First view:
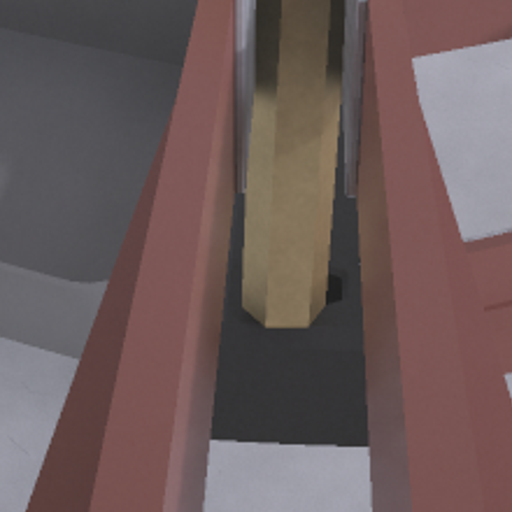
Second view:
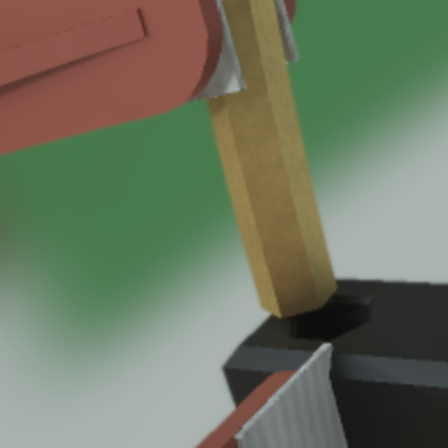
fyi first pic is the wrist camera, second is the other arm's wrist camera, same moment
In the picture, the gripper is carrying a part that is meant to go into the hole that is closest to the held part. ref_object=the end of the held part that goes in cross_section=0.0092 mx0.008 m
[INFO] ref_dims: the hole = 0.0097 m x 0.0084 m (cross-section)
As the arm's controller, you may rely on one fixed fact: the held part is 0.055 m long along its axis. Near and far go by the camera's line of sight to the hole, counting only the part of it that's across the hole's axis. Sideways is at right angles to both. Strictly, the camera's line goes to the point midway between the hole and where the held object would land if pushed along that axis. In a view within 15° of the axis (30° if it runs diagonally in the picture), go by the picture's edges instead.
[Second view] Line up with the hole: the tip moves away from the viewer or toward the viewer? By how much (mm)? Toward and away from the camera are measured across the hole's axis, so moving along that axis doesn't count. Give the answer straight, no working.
toward, 5.6 mm
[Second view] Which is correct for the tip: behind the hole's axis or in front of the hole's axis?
behind
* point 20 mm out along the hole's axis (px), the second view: [290, 149]
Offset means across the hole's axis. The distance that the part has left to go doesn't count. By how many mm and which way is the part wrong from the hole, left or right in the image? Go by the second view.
3.0 mm left
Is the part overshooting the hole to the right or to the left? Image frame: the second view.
left
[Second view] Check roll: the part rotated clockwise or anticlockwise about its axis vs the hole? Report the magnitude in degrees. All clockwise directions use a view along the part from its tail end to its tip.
clockwise, 24°
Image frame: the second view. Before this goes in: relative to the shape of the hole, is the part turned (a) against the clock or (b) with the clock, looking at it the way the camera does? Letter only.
b
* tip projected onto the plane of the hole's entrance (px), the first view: [283, 311]
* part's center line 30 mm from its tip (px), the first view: [297, 62]
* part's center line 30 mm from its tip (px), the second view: [239, 53]
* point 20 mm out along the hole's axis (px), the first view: [315, 128]
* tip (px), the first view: [283, 310]
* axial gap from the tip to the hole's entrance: 0.2 mm
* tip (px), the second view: [300, 302]
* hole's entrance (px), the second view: [331, 316]
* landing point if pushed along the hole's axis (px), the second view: [300, 303]
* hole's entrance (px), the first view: [305, 283]
